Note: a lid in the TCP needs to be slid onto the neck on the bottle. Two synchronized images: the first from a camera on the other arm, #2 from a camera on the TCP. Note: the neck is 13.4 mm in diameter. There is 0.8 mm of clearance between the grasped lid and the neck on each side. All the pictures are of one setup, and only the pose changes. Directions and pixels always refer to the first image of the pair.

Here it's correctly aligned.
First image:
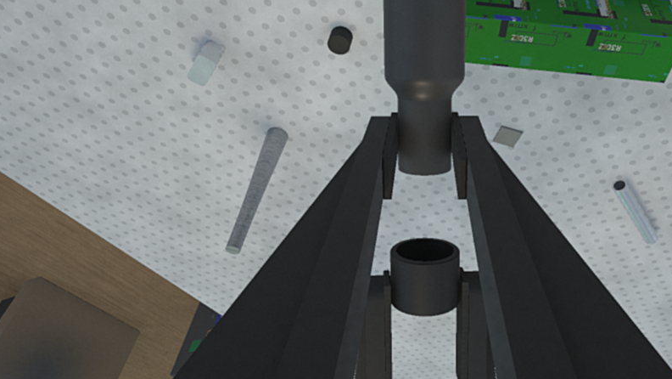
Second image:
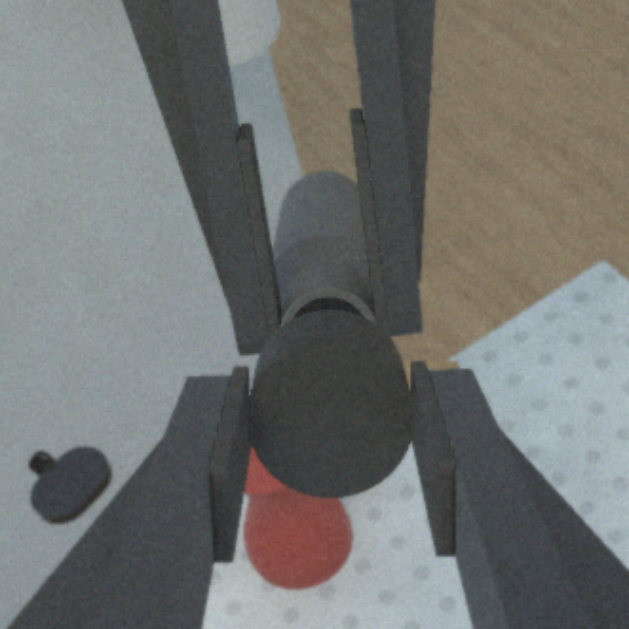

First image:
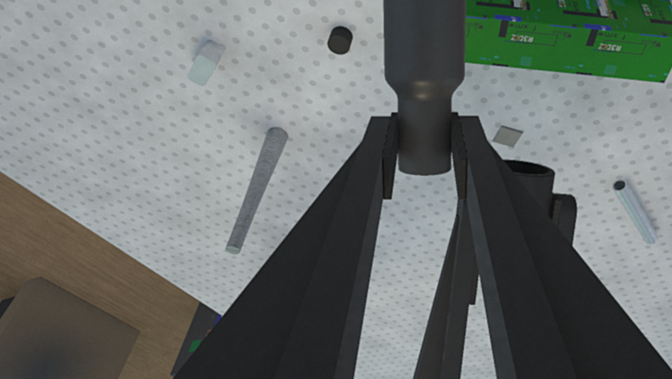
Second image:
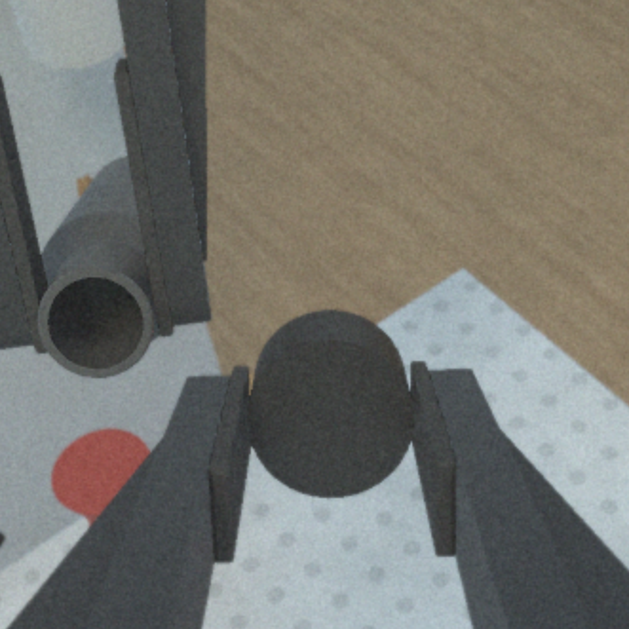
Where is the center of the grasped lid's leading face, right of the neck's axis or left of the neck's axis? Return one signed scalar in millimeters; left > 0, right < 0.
-25.0
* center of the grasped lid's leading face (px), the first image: (521, 167)
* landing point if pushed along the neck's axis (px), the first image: (521, 160)
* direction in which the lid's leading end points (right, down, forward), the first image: [0.09, -0.98, -0.19]

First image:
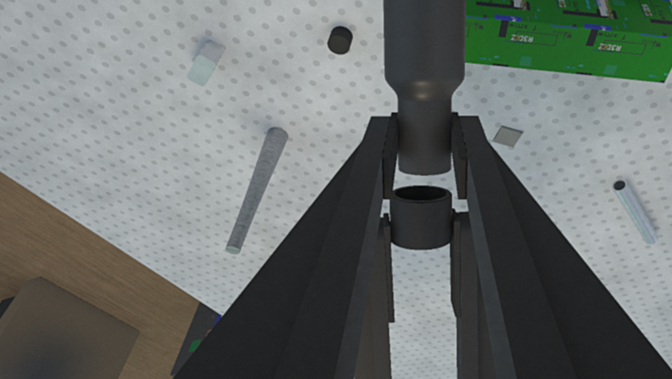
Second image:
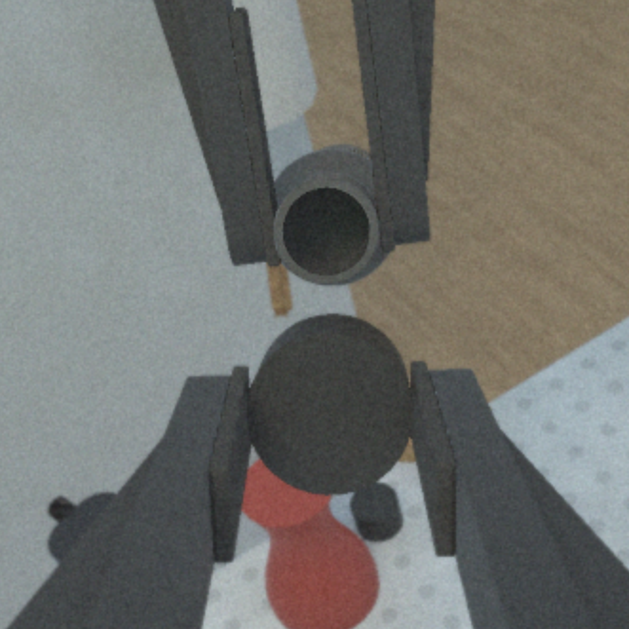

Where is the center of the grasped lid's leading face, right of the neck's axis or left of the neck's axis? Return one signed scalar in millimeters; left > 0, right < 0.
1.1
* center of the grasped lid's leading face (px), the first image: (420, 193)
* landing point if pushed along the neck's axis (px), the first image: (420, 155)
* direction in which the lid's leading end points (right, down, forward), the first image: [0.00, -0.98, -0.18]
